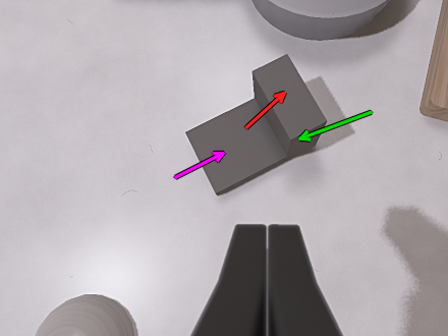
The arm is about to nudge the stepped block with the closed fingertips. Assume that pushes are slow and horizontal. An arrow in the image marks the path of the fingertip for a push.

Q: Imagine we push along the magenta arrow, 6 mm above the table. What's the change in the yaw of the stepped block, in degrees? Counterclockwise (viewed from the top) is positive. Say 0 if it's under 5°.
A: 0
